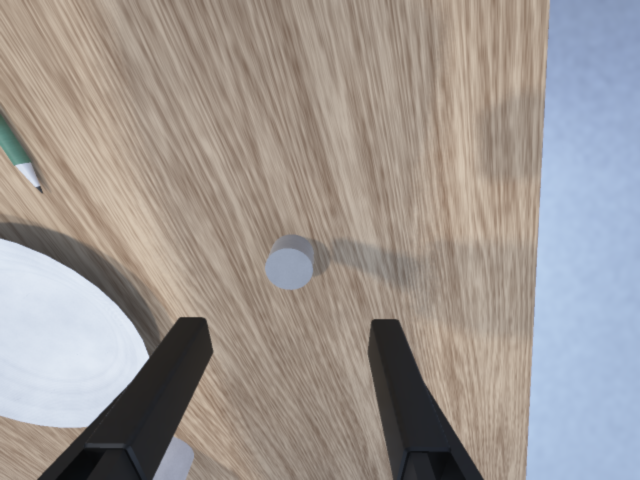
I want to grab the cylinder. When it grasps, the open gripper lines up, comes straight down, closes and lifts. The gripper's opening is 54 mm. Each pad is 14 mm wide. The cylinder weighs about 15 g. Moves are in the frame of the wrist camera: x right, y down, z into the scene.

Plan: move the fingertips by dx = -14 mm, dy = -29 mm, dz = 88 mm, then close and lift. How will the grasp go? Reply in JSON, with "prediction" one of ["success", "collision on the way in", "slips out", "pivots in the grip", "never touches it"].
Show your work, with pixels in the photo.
Open fingertips: (245, 244) and (324, 245)
Their height above the table: 7 mm
Way in: clear.
The fingers overlap it by 16 mm from their tips.
Width at the pads: 29 mm
Once gripped, the pads press on it about 10° from head-on.
Weight: about 15 g
Center of mass: (290, 261), 10 mm horizontally from the middle of where it's gripped
The pads can hold that.
Answer: {"prediction": "success"}
